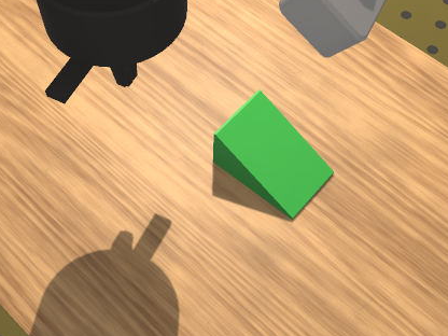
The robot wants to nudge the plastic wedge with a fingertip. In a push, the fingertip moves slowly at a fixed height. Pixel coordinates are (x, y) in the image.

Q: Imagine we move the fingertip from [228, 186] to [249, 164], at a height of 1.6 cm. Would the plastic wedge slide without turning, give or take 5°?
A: Yes.
